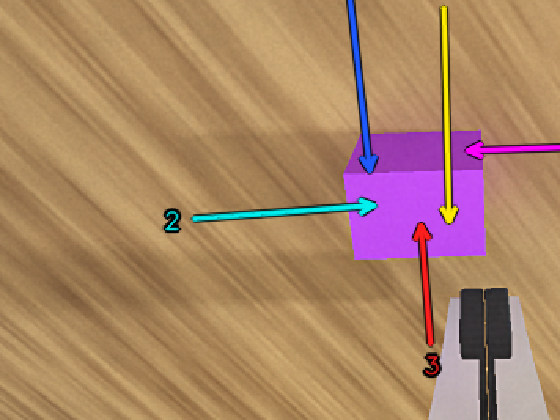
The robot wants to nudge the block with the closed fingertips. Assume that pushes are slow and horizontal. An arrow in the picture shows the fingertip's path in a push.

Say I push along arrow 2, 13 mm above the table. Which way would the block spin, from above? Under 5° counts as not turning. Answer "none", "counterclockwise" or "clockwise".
none
